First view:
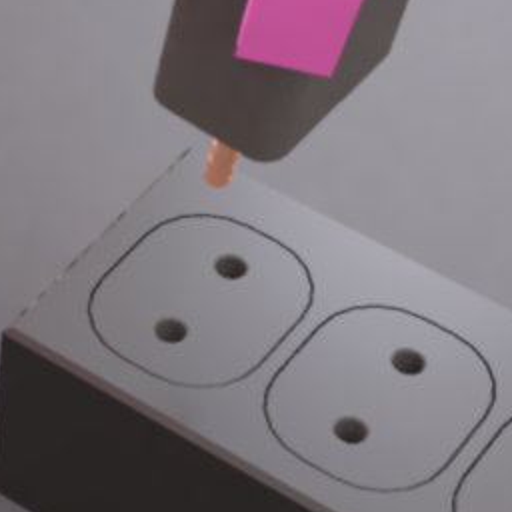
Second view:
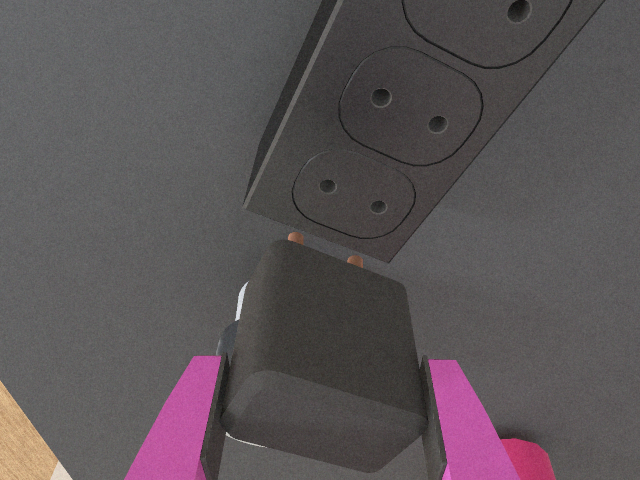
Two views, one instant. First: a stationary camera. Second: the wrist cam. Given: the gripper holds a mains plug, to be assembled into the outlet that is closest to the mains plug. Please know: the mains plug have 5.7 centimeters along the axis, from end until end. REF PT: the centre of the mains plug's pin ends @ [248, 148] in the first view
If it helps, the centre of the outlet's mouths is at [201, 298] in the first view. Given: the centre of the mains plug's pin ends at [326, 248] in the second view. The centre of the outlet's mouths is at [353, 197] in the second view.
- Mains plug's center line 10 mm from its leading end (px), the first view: [262, 104]
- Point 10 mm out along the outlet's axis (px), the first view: [209, 257]
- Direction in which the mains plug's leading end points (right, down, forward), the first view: [-0.08, 0.56, 0.82]
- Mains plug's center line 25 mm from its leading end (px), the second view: [325, 313]
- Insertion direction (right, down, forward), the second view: [0.05, -0.68, 0.73]
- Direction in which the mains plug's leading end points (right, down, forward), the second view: [0.02, -0.63, 0.78]
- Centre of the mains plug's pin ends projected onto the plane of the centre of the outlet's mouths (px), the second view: [329, 189]
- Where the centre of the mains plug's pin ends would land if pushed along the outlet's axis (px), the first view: [224, 268]

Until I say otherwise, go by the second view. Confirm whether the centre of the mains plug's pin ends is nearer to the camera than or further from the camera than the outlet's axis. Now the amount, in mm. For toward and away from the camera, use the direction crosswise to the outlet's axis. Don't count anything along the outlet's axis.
2.9 mm nearer

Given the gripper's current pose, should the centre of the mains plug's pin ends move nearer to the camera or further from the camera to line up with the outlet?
Further

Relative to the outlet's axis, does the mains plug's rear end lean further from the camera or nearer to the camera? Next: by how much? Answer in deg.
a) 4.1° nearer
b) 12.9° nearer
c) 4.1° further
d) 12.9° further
a

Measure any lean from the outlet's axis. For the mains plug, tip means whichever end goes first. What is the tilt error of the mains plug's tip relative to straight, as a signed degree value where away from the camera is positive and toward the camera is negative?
+4.1°

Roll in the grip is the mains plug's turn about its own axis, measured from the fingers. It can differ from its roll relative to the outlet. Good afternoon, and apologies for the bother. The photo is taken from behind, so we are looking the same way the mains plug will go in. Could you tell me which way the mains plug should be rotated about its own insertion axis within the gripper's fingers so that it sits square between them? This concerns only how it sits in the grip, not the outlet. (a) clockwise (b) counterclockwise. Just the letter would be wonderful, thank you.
b

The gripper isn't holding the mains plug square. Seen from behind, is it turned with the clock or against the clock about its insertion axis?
It's turned with the clock.

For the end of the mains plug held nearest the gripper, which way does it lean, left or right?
right

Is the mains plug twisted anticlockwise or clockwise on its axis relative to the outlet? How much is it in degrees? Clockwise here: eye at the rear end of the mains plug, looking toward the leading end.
1.1° clockwise

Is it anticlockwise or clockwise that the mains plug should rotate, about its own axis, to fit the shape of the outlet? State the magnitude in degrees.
1.1° anticlockwise

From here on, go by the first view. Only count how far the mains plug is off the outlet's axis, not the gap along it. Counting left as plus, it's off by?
-2.8 mm

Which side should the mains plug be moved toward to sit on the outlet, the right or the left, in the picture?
left
